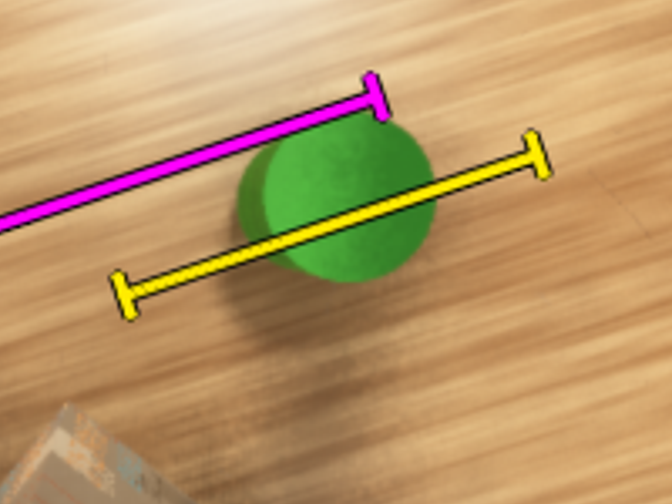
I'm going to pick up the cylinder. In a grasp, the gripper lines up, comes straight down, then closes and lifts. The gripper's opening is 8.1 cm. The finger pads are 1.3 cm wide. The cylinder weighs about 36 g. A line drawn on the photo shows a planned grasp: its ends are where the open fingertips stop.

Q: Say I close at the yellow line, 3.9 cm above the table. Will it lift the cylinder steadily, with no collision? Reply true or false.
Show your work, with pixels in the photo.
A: Open fingertips: (124, 295) and (537, 155)
Way in: clear.
The fingers overlap it by 1.9 cm from their tips.
Width at the pads: 2.9 cm
Once gripped, the pads press on it head-on.
Weight: about 36 g
Center of mass: (325, 199), 0.5 cm horizontally from the middle of where it's gripped
The pads can hold that.
Answer: true
